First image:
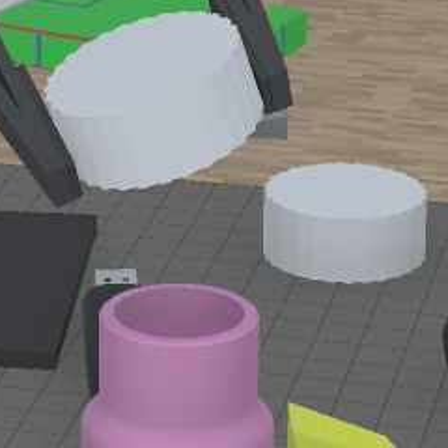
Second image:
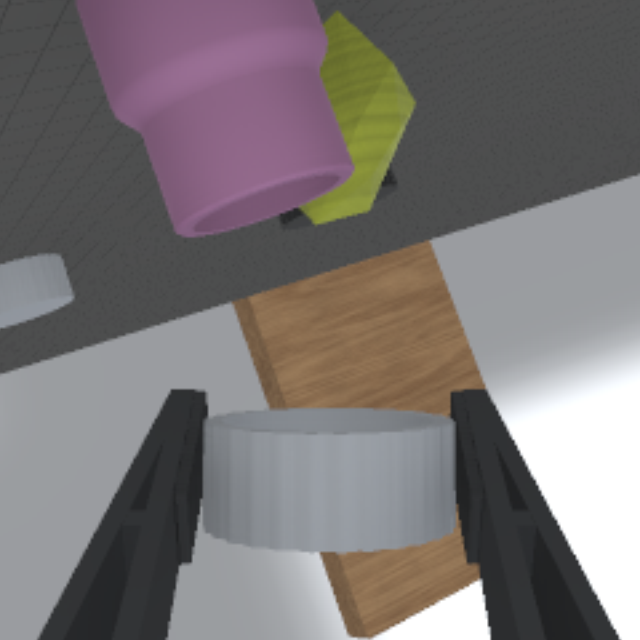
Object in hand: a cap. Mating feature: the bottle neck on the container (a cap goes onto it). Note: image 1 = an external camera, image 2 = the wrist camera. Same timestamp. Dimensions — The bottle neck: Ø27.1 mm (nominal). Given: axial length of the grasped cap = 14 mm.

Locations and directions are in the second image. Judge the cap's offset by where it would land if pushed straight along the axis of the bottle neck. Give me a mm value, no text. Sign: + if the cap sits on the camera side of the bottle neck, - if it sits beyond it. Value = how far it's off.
2
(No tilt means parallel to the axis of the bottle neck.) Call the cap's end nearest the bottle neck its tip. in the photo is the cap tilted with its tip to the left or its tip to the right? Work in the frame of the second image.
right
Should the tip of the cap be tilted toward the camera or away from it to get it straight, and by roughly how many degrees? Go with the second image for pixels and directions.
Away from the camera, 4°
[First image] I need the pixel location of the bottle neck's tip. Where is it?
(179, 312)
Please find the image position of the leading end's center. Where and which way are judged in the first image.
(166, 133)
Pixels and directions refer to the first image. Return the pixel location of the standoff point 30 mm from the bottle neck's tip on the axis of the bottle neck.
(181, 144)
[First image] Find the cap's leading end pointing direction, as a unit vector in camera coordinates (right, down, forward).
[0.30, 0.87, 0.38]
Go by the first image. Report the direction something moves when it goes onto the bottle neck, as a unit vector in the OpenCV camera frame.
[-0.01, 0.97, 0.26]
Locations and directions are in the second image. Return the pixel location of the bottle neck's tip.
(267, 204)
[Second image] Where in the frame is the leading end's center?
(329, 419)
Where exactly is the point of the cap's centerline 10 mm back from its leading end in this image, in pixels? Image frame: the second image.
(329, 494)
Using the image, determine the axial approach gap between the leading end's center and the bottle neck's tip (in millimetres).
31 mm
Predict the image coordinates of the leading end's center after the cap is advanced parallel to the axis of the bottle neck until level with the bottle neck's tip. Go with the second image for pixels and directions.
(253, 206)
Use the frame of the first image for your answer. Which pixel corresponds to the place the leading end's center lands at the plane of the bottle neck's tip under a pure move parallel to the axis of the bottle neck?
(164, 308)
